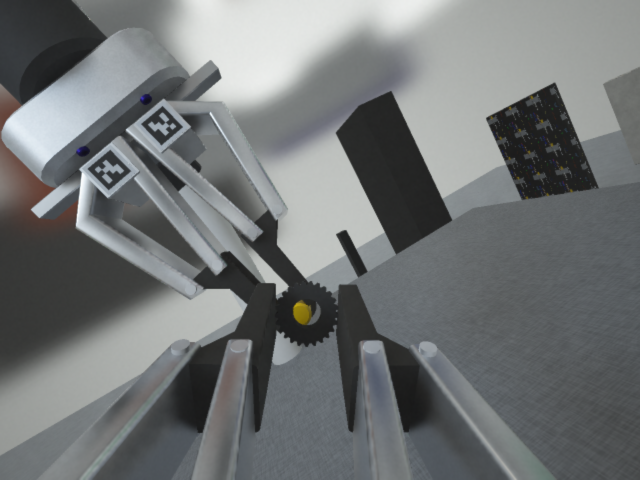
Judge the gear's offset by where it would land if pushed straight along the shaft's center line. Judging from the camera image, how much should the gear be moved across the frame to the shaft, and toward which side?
3.1 mm toward the left
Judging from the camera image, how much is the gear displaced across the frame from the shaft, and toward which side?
3.1 mm toward the right
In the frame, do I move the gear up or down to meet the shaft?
down
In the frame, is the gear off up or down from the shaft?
up
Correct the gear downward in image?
Yes
